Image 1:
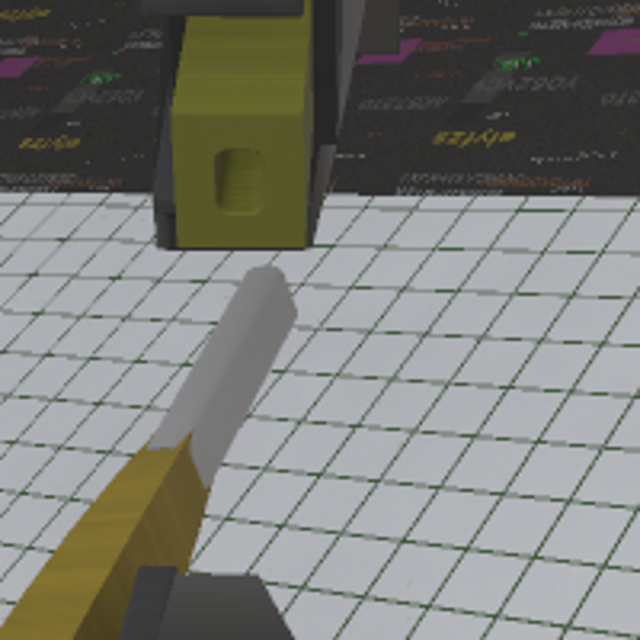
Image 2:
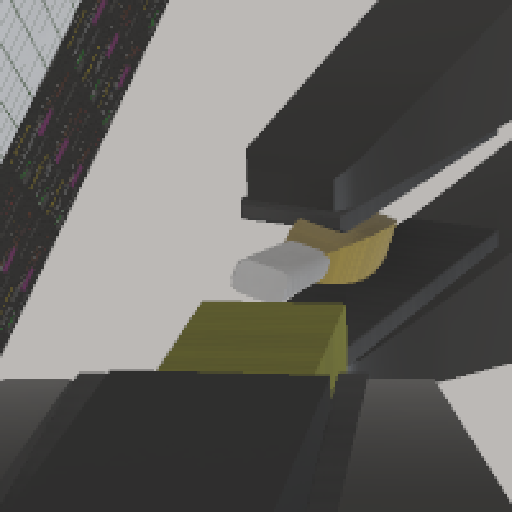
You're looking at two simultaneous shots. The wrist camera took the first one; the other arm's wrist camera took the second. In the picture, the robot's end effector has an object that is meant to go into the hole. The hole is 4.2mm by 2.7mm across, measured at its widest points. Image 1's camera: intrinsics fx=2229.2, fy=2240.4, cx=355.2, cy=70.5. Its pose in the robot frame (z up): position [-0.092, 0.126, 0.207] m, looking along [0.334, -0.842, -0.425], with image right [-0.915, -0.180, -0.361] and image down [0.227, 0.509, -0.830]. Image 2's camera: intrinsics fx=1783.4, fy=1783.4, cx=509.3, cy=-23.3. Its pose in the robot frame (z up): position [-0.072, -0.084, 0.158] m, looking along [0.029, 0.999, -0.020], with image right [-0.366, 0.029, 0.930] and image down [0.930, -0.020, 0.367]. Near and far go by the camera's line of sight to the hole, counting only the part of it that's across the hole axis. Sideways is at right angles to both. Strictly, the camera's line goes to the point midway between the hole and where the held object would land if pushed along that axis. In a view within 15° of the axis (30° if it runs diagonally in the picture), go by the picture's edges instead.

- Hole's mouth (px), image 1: [238, 182]
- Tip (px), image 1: [272, 293]
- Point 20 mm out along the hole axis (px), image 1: [213, 399]
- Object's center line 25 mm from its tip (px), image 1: [104, 604]
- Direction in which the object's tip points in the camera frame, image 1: [0.27, -0.47, 0.84]
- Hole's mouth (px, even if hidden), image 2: [275, 359]
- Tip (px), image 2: [260, 281]
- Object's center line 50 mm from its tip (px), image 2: [369, 228]
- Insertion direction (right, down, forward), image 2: [-0.07, 0.18, -0.98]
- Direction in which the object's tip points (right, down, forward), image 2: [-0.06, -0.07, -1.00]
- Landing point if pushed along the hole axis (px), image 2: [234, 324]
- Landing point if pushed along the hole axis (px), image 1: [278, 219]

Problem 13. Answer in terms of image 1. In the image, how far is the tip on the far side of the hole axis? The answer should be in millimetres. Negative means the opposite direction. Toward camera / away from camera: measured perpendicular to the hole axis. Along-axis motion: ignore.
2.2

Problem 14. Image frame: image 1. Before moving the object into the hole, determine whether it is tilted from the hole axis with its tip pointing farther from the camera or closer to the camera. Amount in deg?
Closer, 2°

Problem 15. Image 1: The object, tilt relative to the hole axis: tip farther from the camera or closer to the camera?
Closer

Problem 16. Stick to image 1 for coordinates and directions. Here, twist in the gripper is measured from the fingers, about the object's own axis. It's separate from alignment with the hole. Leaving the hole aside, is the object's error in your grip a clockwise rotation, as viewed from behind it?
No

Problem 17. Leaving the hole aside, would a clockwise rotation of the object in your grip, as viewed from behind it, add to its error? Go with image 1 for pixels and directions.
No

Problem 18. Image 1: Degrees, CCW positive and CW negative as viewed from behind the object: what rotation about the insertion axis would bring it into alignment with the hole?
-17°

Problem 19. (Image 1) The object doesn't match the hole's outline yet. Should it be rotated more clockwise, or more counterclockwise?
It should be rotated more clockwise.

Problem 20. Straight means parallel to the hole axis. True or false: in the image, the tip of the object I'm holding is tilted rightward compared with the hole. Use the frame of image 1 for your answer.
True

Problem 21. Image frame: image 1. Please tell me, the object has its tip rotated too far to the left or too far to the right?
Too far to the right.
